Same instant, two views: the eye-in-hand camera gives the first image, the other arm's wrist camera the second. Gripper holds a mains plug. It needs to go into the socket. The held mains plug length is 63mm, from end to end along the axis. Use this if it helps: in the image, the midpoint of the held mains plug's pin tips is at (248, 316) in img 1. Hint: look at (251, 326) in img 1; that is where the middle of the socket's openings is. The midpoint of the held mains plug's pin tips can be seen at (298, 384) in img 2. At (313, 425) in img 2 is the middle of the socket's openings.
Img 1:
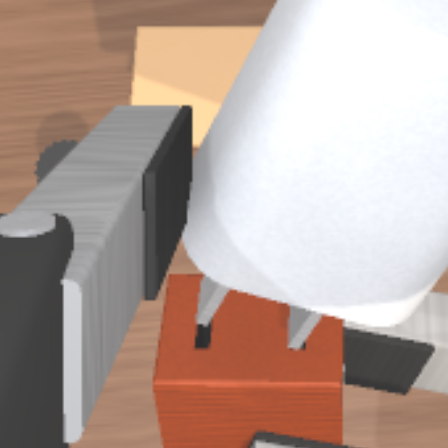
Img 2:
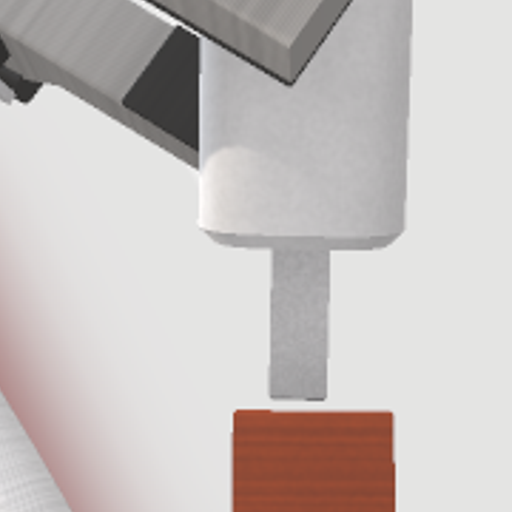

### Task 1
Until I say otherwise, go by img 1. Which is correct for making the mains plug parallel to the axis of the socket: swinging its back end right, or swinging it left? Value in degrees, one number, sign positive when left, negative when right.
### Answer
23
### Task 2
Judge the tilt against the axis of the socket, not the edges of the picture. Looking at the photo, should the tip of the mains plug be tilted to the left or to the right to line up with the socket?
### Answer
To the right.
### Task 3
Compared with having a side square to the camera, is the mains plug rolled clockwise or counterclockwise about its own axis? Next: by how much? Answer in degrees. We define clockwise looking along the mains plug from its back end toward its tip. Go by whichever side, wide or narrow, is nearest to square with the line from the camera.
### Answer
counterclockwise, 24°
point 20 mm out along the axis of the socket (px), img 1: (243, 233)
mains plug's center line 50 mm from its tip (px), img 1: (410, 64)
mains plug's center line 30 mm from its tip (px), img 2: (304, 121)
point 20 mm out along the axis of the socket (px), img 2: (313, 255)
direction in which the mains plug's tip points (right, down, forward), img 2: [-0.02, 0.99, 0.15]
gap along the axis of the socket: 4.7 mm
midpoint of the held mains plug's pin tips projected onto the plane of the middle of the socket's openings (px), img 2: (298, 425)
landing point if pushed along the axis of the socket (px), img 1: (250, 337)
